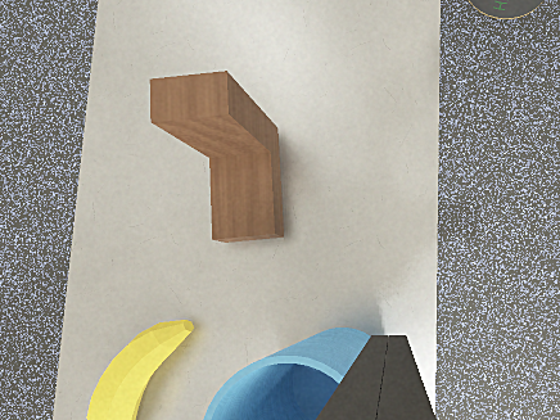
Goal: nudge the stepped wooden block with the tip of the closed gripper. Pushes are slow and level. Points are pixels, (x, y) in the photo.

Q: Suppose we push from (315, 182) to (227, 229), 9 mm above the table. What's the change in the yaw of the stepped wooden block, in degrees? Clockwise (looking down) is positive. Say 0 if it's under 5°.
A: 41
